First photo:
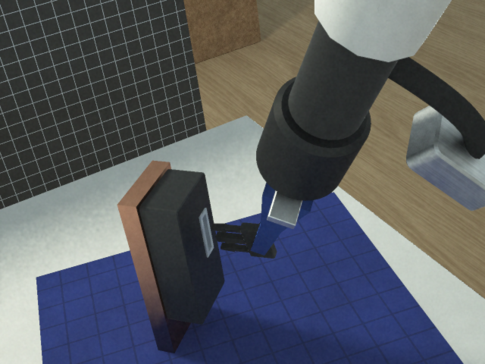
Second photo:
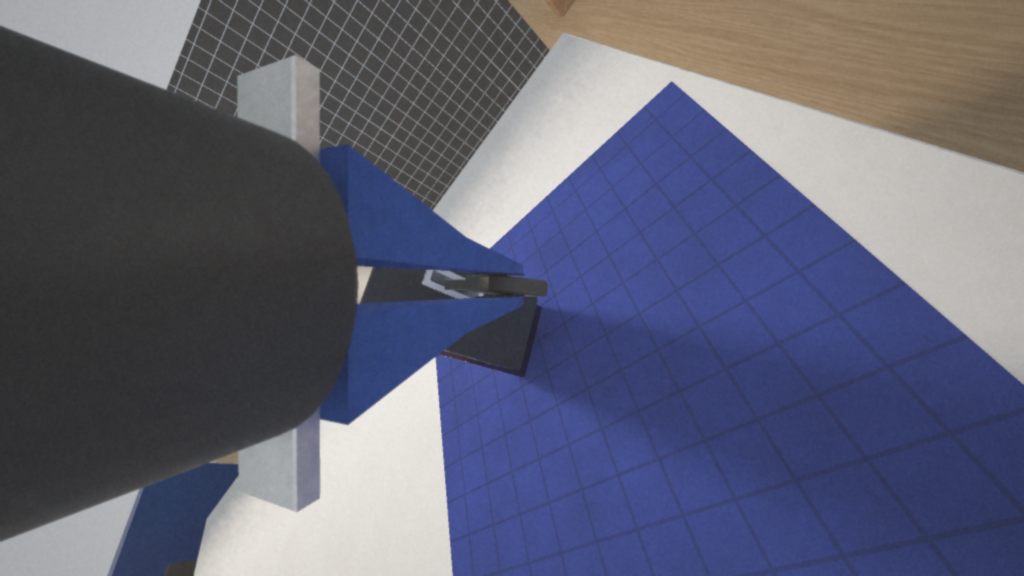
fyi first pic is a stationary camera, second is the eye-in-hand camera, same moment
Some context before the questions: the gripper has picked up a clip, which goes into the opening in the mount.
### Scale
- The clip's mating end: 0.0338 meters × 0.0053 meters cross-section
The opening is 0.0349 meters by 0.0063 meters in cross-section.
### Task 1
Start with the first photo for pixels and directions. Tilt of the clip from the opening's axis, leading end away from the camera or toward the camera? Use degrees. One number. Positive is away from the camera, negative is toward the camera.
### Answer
2

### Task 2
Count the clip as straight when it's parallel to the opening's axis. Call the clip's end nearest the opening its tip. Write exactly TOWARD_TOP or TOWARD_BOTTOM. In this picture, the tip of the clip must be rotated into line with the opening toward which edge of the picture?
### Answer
TOWARD_TOP

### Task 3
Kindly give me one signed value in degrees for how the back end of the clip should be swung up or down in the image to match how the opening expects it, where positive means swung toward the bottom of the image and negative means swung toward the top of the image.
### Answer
+2°

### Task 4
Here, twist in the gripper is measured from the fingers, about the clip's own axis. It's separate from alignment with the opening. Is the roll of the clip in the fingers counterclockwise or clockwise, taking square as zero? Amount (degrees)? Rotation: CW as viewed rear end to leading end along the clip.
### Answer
clockwise, 4°

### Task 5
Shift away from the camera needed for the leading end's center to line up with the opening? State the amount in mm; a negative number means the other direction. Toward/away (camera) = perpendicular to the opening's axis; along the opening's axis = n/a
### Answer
-2.1

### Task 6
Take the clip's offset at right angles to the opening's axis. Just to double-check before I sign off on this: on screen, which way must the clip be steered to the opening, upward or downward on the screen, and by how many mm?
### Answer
Upward, 1.9 mm

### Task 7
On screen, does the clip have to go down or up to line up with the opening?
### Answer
Up

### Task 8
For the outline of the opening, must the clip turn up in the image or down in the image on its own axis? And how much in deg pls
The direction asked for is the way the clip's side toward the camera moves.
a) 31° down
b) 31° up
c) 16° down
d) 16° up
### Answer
d

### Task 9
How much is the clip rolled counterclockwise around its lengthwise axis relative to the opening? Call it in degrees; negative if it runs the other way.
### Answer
16
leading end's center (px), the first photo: [217, 236]
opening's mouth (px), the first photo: [207, 232]
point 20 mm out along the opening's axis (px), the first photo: [230, 236]
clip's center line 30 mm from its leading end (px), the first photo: [251, 240]
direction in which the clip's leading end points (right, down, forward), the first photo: [-0.93, -0.06, 0.36]
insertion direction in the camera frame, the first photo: [-0.94, -0.10, 0.34]
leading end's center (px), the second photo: [468, 287]
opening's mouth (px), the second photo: [456, 286]
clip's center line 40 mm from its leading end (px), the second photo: [513, 286]
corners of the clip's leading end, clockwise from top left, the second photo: [445, 280], [489, 284], [489, 293], [444, 289]
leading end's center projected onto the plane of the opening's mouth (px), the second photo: [460, 287]
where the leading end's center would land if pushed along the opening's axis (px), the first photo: [207, 235]
